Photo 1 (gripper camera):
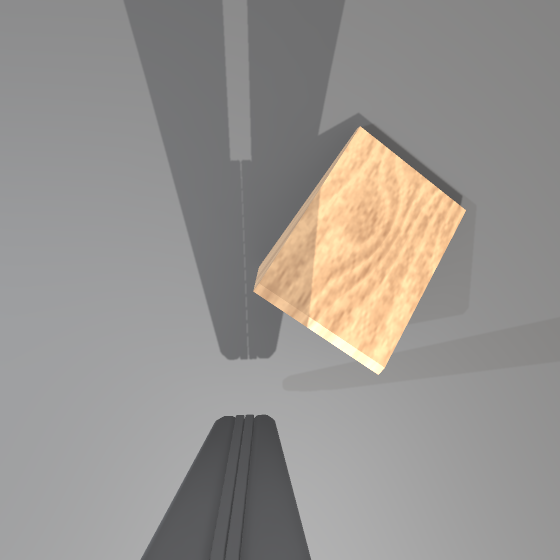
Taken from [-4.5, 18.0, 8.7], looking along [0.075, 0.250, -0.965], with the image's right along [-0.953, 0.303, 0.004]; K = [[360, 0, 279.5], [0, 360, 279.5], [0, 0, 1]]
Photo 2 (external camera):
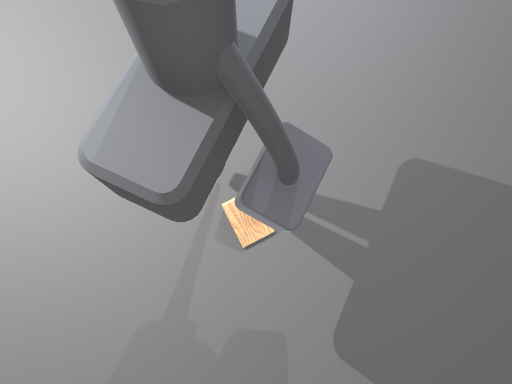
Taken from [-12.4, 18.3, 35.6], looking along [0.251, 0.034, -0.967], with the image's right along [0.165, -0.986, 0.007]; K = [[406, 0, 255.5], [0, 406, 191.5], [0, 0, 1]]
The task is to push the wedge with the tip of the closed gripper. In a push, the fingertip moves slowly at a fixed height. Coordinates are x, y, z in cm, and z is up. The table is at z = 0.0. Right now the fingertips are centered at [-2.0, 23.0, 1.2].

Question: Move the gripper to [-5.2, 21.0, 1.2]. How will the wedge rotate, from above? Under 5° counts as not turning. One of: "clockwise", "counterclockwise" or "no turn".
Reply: counterclockwise
